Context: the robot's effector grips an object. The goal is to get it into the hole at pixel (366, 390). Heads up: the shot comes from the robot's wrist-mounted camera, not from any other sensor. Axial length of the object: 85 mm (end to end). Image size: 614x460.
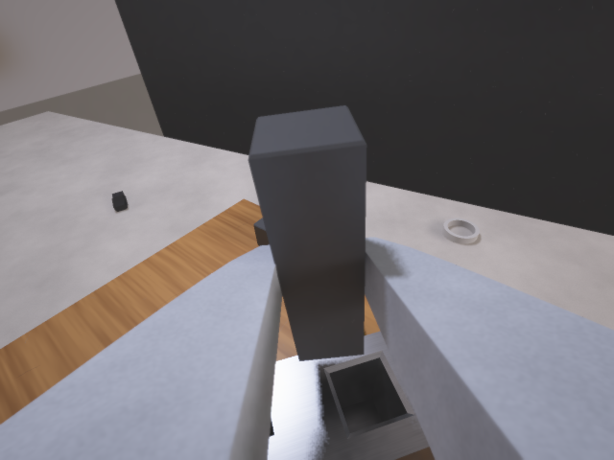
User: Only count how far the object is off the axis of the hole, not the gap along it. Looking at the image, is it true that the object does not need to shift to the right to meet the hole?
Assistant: No
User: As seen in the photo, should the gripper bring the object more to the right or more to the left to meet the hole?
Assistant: It should bring it more to the right.
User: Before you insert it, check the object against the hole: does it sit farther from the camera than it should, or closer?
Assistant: Farther
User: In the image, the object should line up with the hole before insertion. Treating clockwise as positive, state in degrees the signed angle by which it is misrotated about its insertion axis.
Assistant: +13°
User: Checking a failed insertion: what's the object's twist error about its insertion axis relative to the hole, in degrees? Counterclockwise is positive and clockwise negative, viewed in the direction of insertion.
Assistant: -13°
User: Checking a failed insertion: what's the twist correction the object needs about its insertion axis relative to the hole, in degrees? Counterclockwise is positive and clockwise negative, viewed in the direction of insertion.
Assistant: 13°
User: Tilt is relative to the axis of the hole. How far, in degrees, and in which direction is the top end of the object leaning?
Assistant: 3° to the left
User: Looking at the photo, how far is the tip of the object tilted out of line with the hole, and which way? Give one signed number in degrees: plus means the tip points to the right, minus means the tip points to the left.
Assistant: 3°
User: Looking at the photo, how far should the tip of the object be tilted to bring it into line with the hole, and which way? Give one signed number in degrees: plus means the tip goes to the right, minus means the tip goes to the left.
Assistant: -3°
